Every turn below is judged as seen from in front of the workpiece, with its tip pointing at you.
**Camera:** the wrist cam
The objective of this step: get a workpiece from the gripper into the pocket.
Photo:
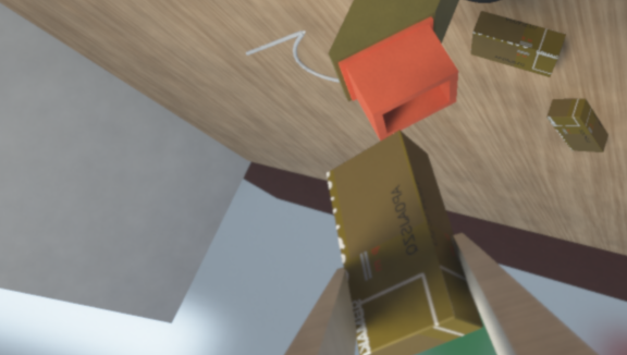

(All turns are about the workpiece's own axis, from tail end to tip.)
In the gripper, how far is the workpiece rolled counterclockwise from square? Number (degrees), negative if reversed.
-22.5
